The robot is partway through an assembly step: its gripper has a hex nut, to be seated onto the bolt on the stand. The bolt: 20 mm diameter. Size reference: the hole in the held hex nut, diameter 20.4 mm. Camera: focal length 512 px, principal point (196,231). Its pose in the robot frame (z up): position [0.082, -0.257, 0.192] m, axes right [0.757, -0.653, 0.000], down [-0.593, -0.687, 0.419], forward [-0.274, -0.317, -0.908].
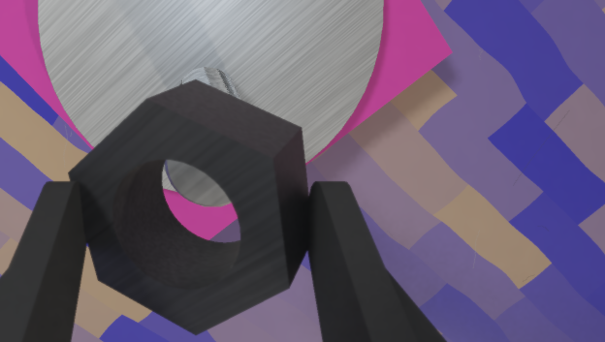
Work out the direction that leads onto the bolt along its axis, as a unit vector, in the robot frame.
[0.00, 0.00, -1.00]
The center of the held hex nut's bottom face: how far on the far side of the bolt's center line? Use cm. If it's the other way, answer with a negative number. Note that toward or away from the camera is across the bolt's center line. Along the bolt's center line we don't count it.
0.0
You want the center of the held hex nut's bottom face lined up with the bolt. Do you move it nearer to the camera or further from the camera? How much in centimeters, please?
0.0 cm
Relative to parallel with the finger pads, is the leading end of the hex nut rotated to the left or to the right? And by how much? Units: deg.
Right, 23 deg
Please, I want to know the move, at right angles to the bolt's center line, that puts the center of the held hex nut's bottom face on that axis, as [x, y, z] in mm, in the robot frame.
[0.0, 0.0, 0.0]
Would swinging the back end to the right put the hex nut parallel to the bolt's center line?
Yes
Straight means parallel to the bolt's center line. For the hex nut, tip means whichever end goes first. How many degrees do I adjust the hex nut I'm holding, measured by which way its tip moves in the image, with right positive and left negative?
-23°
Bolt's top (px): (212,163)
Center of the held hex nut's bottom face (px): (215,188)
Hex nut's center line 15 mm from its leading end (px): (179,222)
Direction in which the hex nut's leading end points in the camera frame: [0.39, -0.40, 0.83]
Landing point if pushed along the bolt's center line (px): (212,162)
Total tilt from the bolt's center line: 23 deg
